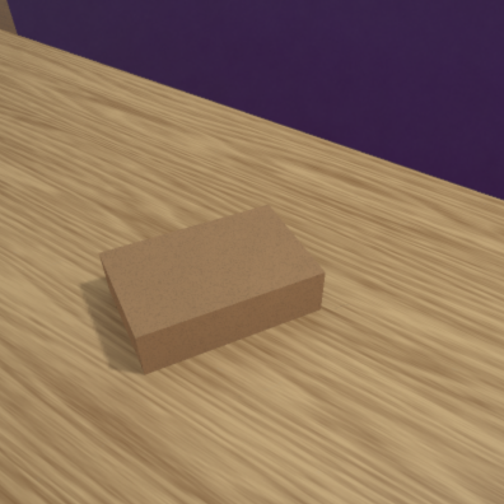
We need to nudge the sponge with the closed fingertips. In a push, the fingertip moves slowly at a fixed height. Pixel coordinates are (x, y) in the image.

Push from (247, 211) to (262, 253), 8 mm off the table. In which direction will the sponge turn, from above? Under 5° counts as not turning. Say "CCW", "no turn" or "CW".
CW
